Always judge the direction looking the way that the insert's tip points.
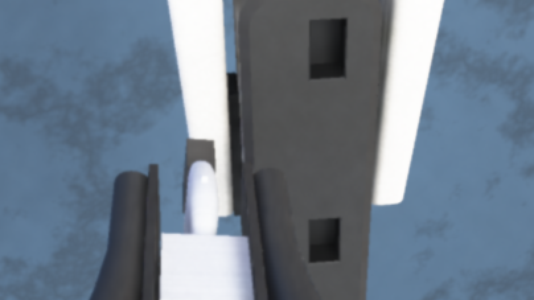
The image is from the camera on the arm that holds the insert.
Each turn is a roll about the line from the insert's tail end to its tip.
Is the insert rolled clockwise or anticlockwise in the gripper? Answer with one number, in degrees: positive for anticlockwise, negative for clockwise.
-5
